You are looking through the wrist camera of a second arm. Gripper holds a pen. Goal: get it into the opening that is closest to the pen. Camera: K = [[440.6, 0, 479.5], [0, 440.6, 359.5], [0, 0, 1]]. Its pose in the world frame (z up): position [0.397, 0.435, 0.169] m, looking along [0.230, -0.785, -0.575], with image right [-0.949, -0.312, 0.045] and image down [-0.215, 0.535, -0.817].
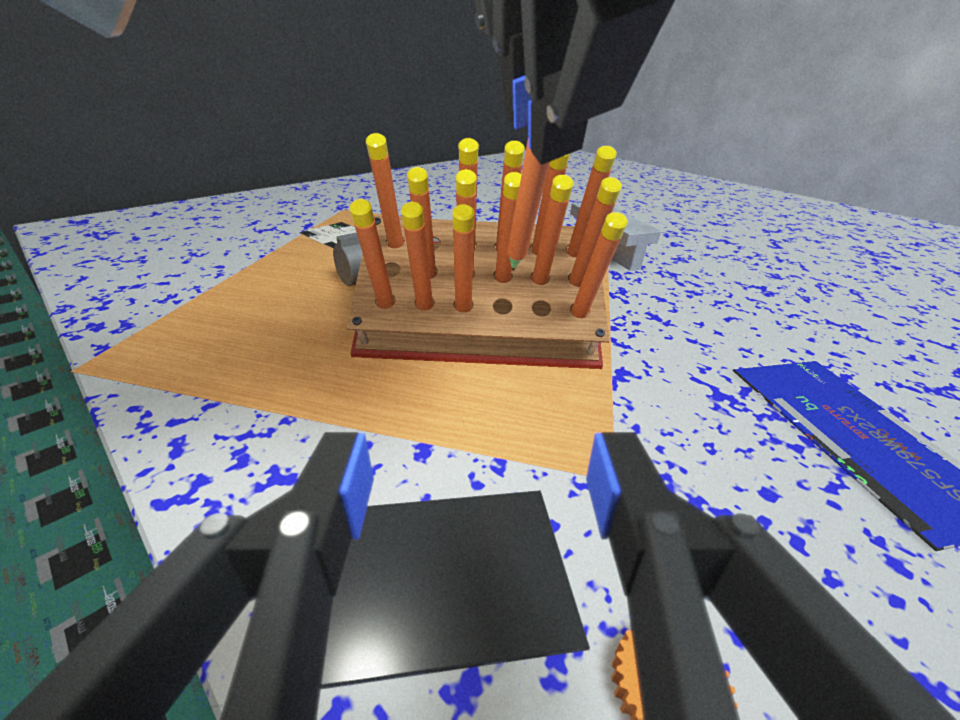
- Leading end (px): (513, 270)
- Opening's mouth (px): (502, 306)
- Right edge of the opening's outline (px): (512, 307)
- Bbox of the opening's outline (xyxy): [492, 298, 512, 314]
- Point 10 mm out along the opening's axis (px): (503, 296)
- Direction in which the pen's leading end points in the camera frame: [-0.06, 0.40, 0.91]
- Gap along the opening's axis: 36.0 mm
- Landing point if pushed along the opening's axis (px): (507, 307)
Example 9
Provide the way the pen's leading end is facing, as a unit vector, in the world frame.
[0.18, -0.48, -0.86]
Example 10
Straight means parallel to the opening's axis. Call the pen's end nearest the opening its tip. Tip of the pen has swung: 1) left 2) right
1
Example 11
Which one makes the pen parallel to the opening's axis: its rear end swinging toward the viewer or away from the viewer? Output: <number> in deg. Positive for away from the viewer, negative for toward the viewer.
4
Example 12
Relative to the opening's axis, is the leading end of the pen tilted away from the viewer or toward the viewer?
Away
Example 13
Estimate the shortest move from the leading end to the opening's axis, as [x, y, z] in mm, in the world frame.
[3.2, 0.3, 0.3]
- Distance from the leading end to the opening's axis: 3.2 mm
